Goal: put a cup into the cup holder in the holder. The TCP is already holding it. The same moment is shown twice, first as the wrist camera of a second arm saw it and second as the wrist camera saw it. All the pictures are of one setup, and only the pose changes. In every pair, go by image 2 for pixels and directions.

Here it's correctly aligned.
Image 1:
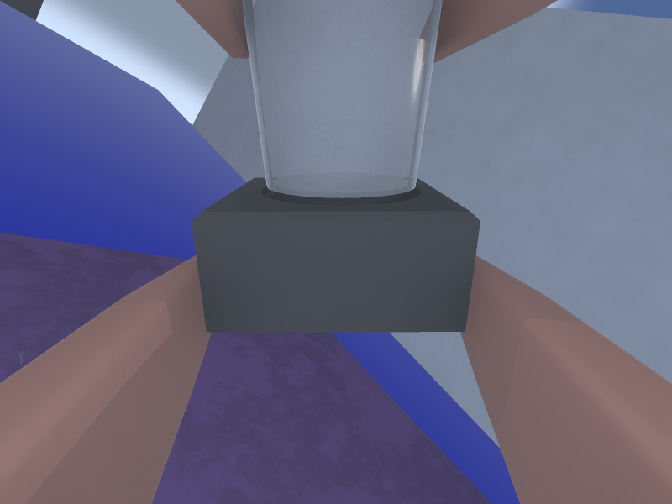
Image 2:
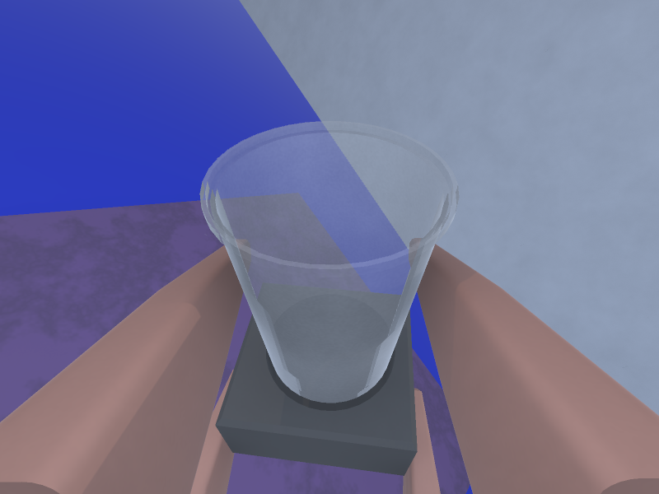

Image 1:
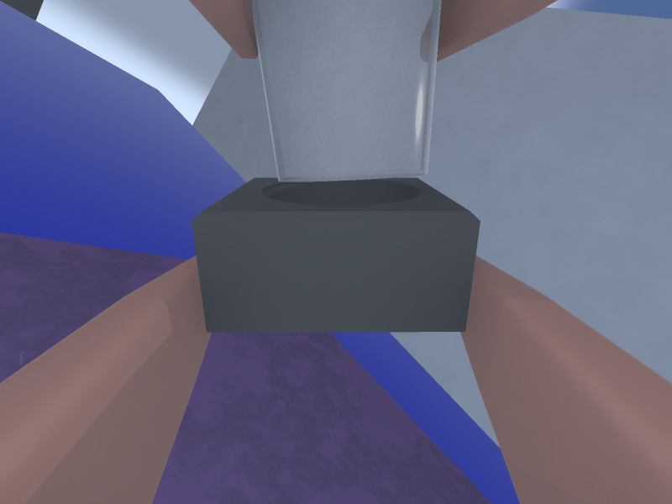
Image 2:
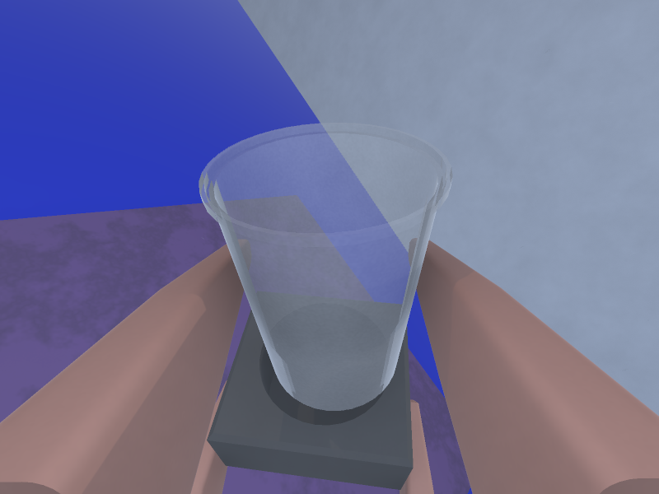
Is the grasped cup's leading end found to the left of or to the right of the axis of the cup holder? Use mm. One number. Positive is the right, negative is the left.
3.2
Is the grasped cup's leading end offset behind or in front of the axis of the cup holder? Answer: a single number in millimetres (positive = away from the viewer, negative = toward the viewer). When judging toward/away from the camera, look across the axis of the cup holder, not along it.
0.1
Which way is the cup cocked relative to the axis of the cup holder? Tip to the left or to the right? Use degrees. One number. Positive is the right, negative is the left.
2.1
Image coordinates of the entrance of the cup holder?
(325, 356)
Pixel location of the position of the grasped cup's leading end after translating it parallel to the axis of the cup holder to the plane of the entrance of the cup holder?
(334, 355)

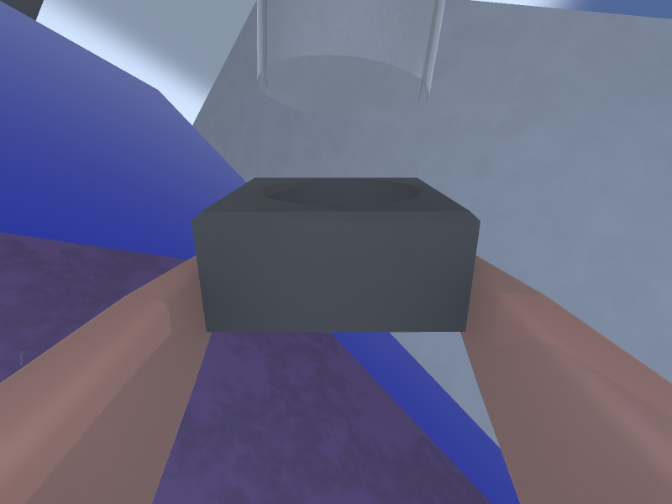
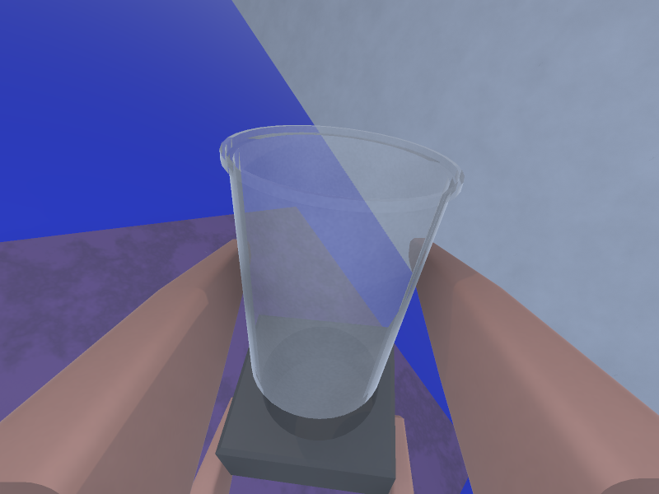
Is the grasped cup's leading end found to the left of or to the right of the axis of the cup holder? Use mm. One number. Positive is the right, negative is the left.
-0.8
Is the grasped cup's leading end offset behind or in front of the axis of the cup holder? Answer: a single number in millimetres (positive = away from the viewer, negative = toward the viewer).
-5.7
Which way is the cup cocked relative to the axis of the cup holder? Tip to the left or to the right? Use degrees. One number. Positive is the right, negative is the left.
-7.4
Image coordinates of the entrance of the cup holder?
(320, 376)
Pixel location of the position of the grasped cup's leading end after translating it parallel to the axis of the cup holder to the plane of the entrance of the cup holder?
(318, 392)

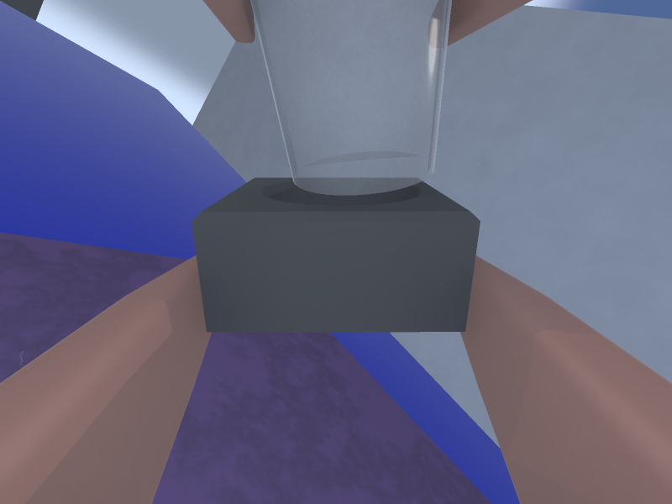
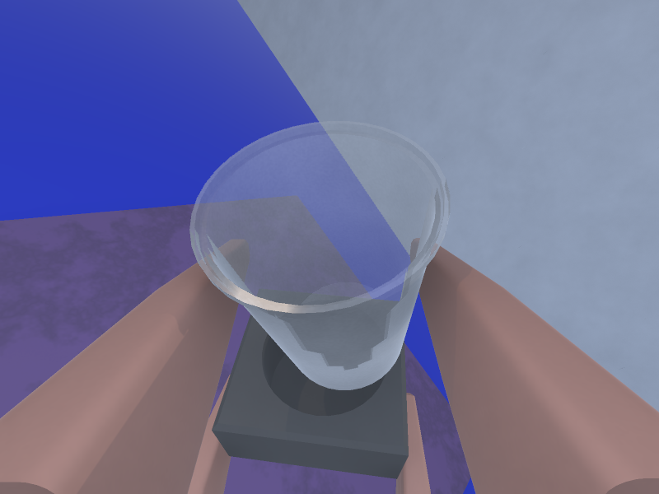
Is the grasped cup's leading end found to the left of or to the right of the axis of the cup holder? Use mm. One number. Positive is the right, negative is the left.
6.9
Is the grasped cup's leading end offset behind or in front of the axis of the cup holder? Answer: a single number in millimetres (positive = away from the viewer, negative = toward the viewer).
5.5
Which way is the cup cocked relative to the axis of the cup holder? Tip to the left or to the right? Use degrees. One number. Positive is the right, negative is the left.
6.6
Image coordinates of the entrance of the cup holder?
(325, 350)
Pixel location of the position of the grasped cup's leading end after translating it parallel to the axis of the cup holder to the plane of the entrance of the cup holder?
(344, 337)
